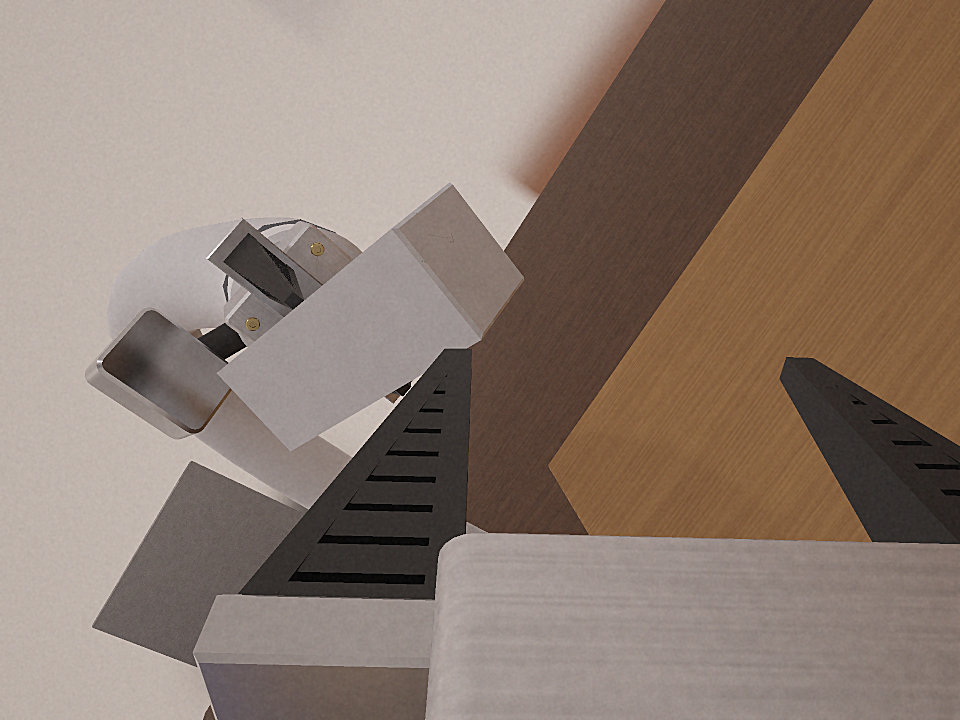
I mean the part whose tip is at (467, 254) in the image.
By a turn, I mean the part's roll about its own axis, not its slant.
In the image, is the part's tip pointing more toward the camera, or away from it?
Toward

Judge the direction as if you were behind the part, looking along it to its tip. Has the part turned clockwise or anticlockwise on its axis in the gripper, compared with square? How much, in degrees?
Anticlockwise, 15°

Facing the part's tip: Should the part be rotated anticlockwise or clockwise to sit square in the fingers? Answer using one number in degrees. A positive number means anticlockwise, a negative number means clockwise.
15
